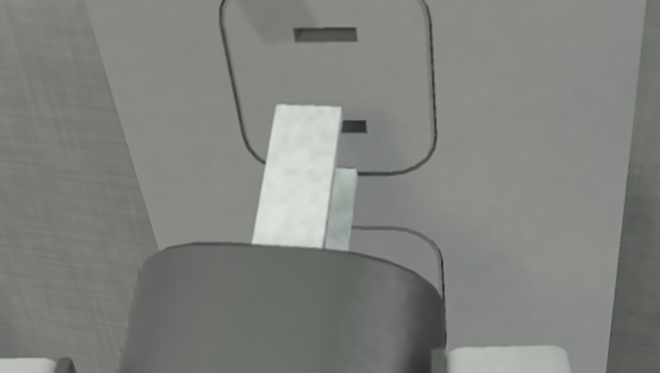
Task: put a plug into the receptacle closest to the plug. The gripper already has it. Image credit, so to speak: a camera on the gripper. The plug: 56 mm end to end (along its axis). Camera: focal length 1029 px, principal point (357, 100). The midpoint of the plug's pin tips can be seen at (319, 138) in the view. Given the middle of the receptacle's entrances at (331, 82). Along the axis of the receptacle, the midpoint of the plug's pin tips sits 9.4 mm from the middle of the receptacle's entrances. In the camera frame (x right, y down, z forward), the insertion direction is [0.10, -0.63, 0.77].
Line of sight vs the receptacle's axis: 39°
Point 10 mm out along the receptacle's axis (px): (319, 143)
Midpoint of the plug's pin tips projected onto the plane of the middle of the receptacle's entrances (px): (330, 82)
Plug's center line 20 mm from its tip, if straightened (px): (290, 290)
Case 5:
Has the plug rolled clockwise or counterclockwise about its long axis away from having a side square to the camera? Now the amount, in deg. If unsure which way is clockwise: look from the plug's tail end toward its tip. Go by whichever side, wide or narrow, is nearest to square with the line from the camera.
Counterclockwise, 12°
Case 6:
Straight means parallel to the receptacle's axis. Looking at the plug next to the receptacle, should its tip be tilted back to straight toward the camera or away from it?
Its tip should be tilted back away from the camera.
